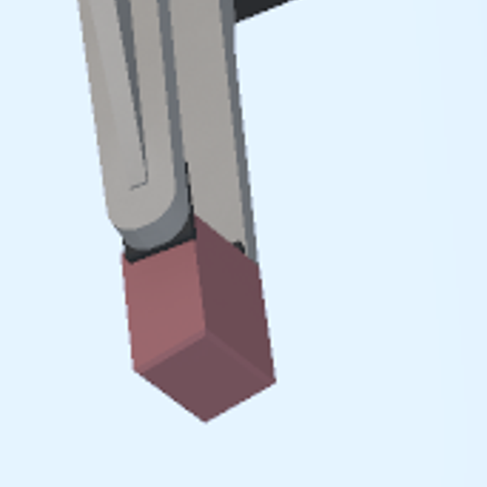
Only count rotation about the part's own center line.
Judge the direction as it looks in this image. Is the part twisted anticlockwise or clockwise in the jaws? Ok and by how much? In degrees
14° anticlockwise
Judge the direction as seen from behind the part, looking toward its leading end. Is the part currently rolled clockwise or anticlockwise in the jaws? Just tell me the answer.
clockwise
